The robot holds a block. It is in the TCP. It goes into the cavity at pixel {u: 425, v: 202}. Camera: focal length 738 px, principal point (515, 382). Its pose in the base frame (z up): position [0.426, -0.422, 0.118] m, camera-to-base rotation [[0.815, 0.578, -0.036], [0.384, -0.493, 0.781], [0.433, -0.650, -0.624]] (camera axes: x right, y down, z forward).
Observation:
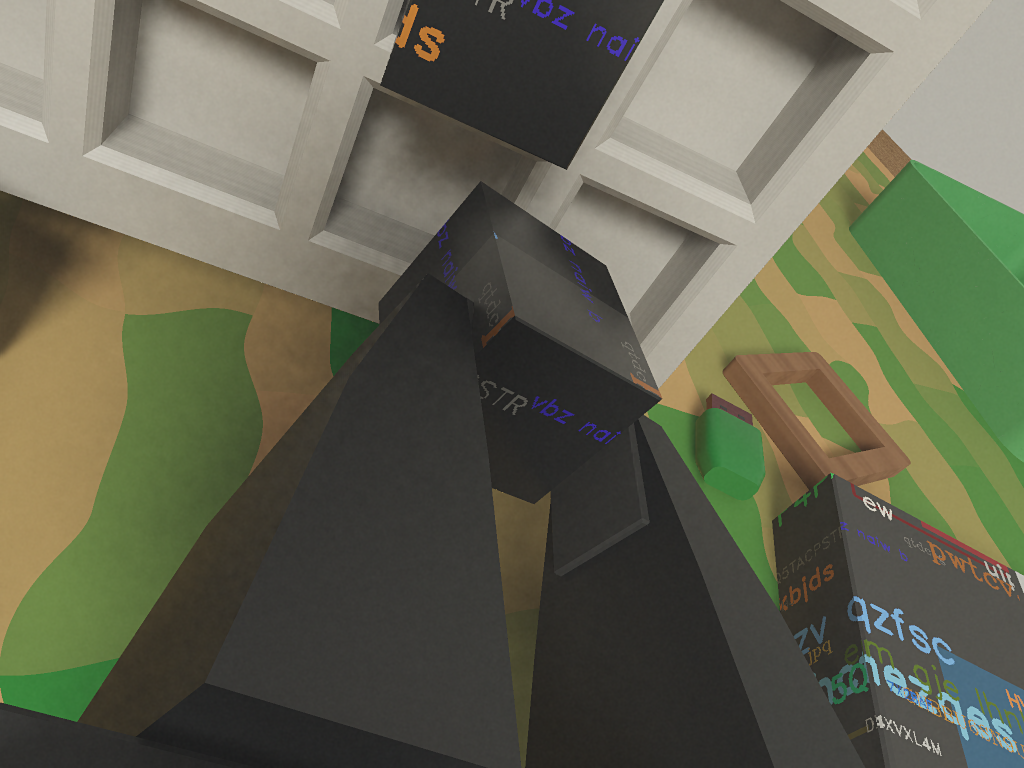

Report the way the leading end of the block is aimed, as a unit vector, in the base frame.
[-0.56, 0.83, -0.05]
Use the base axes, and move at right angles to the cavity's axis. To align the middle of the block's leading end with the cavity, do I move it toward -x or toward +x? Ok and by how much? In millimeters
13.0 mm -x
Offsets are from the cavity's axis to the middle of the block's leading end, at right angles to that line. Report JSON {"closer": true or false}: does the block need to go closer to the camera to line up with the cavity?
{"closer": true}
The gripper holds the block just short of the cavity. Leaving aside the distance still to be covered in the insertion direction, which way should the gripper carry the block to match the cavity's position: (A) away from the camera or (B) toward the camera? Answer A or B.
B
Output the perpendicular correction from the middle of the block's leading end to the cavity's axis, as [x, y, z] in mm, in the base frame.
[-13.0, -6.1, 2.2]
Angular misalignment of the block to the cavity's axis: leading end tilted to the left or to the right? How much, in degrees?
9° left
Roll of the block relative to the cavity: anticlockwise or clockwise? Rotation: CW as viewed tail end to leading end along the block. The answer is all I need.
Clockwise
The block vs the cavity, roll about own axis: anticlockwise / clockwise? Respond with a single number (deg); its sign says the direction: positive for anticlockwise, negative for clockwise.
-15
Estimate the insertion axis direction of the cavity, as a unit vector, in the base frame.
[-0.43, 0.90, 0.00]
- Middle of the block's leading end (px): (493, 282)
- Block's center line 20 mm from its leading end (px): (511, 361)
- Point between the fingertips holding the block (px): (515, 386)
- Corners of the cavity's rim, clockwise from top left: (371, 92), (537, 167), (469, 292), (321, 236)
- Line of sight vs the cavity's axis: 31°
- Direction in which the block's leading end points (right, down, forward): [-0.16, -0.70, 0.70]
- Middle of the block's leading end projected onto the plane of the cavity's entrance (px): (494, 242)
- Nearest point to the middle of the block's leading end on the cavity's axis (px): (418, 242)
